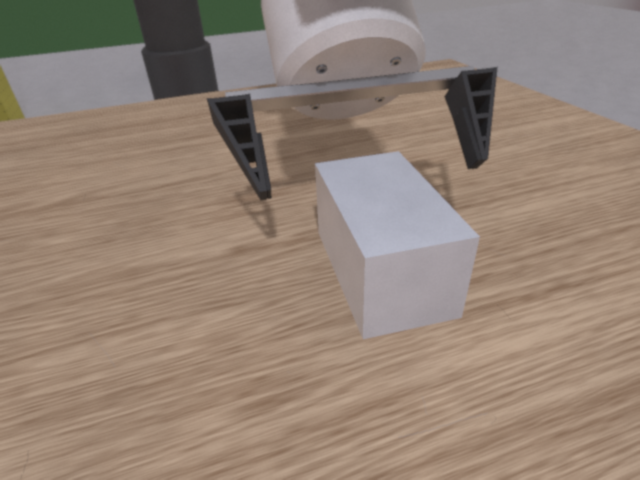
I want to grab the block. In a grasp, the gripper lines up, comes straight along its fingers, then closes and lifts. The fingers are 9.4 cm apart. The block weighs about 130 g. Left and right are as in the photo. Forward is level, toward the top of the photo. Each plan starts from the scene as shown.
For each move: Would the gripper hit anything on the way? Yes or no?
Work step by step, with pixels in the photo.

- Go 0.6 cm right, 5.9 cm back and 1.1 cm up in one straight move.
Path of the gripper's tip: [376, 179] to [416, 236]
Height above the table: 4.2 cm to 5.3 cm
Nothing is in the way.
Answer: No

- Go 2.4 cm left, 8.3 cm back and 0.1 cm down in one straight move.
Path of the gripper's tip: [376, 179] to [322, 320]
Height above the table: 4.2 cm to 4.1 cm
After 5.2 cm, a finger hits the block at [471, 227].
Answer: Yes

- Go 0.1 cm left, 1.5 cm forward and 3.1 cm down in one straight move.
Path of the gripper's tip: [376, 179] to [368, 218]
Height above the table: 4.2 cm to 1.1 cm
Nothing is in the way.
Answer: No

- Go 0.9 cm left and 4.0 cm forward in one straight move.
Path of the gripper's tip: [376, 179] to [350, 144]
Height above the table: 4.2 cm to 4.2 cm
Nothing is in the way.
Answer: No
